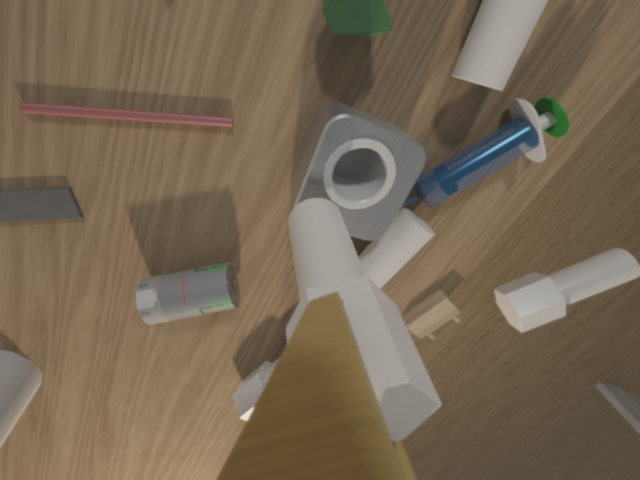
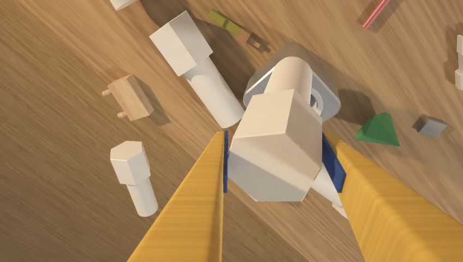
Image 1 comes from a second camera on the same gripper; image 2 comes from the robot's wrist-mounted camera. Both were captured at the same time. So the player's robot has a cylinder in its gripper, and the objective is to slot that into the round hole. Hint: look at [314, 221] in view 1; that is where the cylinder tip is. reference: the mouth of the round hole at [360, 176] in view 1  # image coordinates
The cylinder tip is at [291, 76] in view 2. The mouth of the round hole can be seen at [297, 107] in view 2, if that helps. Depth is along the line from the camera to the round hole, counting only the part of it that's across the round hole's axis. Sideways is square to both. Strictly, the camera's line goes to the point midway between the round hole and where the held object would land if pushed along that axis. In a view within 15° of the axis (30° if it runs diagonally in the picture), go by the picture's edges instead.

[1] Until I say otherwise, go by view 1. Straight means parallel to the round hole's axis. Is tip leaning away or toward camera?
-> toward
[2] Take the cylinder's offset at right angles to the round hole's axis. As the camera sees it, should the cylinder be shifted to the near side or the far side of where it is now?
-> the near side
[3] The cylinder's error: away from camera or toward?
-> Away from the camera.
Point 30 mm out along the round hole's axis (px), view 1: [375, 200]
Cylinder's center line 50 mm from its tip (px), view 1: [333, 288]
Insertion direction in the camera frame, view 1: [-0.14, -0.54, 0.83]
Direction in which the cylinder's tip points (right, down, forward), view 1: [-0.17, -0.60, 0.78]
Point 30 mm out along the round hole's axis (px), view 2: [297, 127]
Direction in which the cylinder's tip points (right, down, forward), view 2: [0.27, -0.55, 0.79]
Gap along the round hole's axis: 13 mm
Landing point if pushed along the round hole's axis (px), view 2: [292, 69]
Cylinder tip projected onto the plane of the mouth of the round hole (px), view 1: [312, 210]
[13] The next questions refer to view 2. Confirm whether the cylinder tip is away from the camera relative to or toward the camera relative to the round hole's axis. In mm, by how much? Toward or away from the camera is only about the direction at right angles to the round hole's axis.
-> Toward, 32 mm
